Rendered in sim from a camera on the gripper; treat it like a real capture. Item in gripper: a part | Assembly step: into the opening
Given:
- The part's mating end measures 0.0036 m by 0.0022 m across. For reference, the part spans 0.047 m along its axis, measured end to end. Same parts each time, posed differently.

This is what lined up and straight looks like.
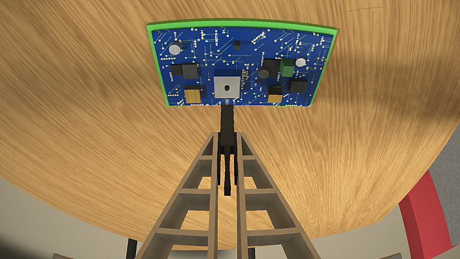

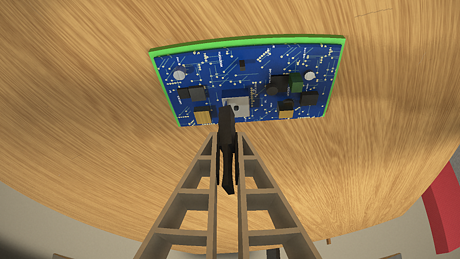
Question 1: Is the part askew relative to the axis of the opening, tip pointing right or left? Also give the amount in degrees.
Left, 0.9 degrees
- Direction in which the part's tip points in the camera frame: [-0.01, -0.75, 0.66]

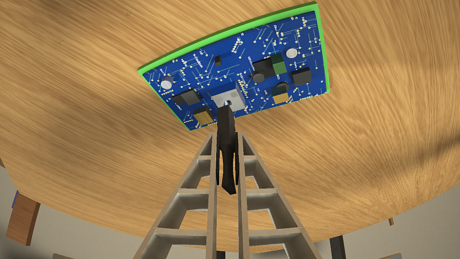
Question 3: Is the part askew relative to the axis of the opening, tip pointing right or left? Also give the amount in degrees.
Left, 1.9 degrees
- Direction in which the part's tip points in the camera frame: [-0.03, -0.75, 0.66]

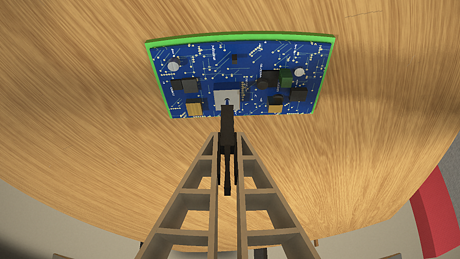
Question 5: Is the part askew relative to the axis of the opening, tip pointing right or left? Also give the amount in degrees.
0.0 degrees
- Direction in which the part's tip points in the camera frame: [0.00, -0.78, 0.62]

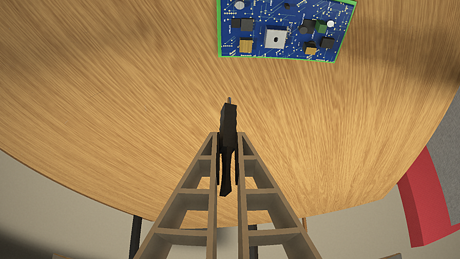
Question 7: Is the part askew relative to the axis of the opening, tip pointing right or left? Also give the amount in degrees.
Right, 2.1 degrees
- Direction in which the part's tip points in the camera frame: [0.03, -0.83, 0.56]
